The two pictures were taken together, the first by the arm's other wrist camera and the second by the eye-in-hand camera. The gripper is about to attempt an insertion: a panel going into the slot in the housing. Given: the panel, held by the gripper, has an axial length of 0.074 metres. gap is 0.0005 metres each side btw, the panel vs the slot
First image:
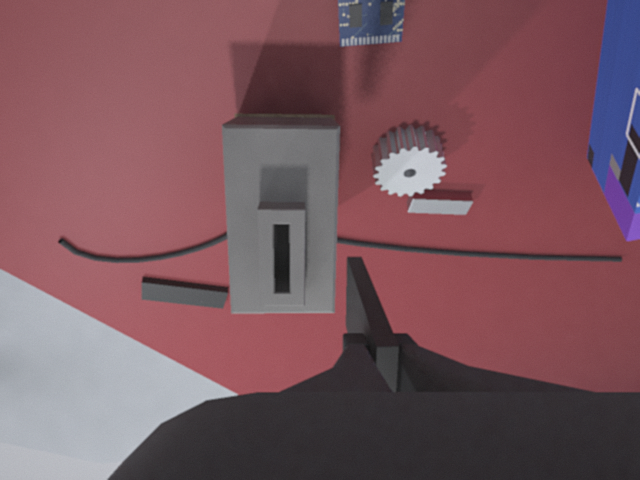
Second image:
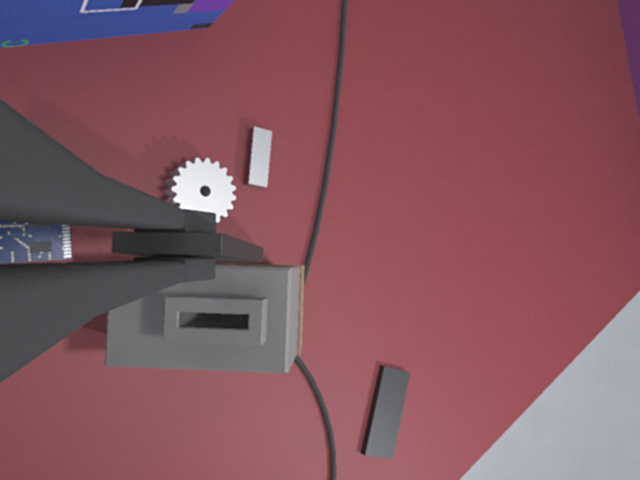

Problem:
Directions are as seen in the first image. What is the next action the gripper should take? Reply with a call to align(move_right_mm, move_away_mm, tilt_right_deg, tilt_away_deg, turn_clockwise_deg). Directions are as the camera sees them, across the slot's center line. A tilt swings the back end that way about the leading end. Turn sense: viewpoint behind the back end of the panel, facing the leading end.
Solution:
align(-30.7, -12.1, -1, 0, 1)
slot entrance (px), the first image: (281, 259)
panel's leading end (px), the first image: (353, 291)
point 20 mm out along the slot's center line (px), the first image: (280, 276)
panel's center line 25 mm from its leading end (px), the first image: (361, 317)
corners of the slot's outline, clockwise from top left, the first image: (273, 224), (289, 224), (290, 292), (274, 292)
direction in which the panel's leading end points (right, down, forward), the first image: [-0.06, -0.31, 0.95]
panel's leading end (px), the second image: (227, 254)
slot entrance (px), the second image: (212, 320)
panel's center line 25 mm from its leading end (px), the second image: (212, 251)
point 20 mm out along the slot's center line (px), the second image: (200, 326)
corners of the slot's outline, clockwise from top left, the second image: (178, 311), (248, 314), (247, 329), (177, 327)
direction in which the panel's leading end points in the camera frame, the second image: [0.04, 0.07, 1.00]
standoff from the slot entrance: 15.4 mm
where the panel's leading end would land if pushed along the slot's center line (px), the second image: (234, 255)
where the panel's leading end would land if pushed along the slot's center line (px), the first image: (349, 277)

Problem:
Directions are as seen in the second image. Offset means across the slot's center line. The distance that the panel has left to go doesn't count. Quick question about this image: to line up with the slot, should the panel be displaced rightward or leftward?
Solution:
It should be displaced leftward.

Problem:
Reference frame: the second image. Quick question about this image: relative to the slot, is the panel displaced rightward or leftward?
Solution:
It's displaced rightward.
